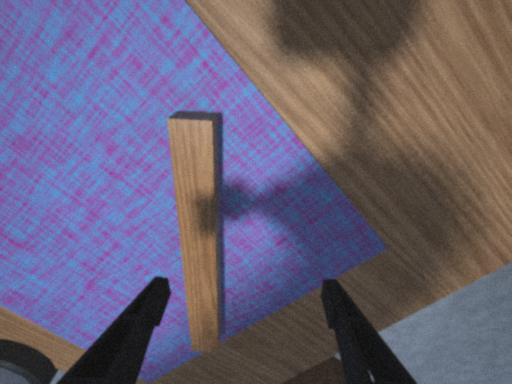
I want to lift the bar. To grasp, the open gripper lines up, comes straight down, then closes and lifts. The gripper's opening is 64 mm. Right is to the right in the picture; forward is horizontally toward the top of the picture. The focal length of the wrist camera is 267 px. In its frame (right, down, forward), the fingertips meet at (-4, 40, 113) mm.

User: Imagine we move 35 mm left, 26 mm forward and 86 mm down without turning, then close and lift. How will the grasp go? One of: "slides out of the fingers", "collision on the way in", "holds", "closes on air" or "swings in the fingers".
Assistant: holds

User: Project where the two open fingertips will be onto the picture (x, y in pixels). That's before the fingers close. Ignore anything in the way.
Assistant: (149, 155) and (246, 156)

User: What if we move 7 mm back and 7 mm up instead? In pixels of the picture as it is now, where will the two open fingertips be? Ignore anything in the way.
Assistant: (167, 309) and (323, 311)

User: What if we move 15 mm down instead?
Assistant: (179, 260) and (315, 262)
